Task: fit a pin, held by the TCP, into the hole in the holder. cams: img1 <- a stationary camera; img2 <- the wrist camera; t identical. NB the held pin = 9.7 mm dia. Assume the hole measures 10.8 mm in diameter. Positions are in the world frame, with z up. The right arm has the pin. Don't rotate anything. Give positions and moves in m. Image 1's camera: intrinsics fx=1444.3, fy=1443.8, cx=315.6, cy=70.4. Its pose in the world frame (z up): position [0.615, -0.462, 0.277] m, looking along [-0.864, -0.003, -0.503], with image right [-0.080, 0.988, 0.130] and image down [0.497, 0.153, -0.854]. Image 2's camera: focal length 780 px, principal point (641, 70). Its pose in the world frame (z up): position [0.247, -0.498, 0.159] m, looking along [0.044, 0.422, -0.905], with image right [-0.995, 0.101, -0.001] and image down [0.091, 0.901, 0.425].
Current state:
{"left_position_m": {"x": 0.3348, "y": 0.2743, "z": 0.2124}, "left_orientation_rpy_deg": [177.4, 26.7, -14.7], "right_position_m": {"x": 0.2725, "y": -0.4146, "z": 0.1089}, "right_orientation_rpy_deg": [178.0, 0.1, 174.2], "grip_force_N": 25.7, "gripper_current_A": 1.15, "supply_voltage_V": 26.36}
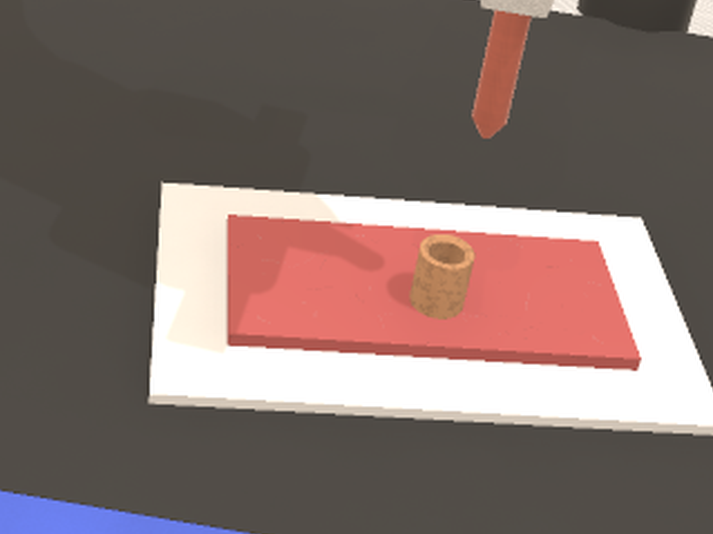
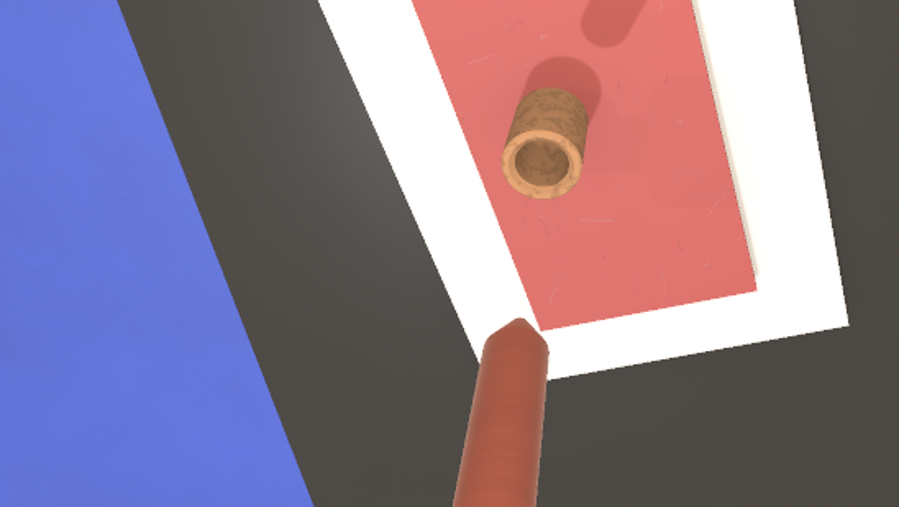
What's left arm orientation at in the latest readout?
[177.4, 26.7, -14.7]

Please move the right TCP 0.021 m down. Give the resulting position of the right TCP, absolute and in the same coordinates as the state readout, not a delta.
{"x": 0.2725, "y": -0.4146, "z": 0.0879}

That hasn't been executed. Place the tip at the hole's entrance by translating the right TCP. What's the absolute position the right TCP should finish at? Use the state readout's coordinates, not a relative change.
{"x": 0.2734, "y": -0.4181, "z": 0.0691}
